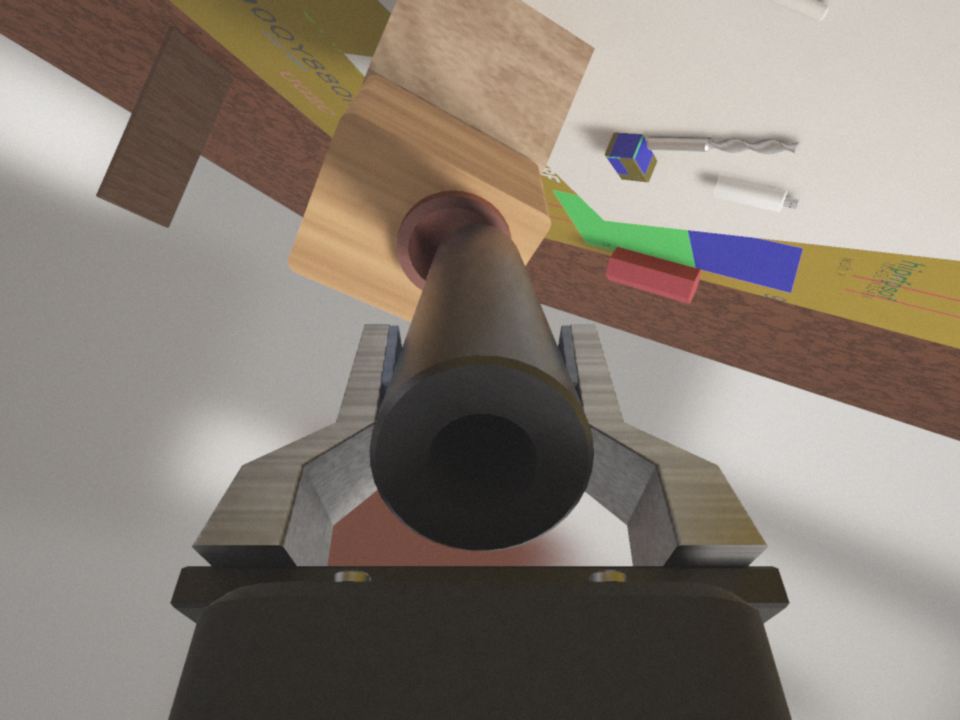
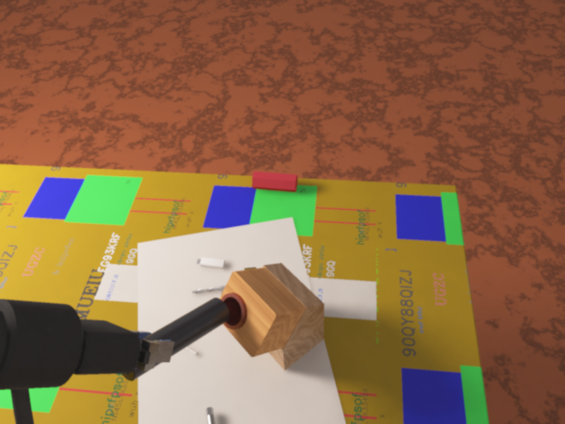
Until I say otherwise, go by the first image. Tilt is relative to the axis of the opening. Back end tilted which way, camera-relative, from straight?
Toward the camera.
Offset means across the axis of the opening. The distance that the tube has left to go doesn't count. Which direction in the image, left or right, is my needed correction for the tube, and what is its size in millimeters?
Left, 8.6 mm
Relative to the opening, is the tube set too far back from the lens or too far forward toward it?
Too far back from the lens, 0.9 mm.
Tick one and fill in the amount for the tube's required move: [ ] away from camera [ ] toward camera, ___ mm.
Toward camera, 0.9 mm
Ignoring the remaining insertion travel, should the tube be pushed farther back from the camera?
No.
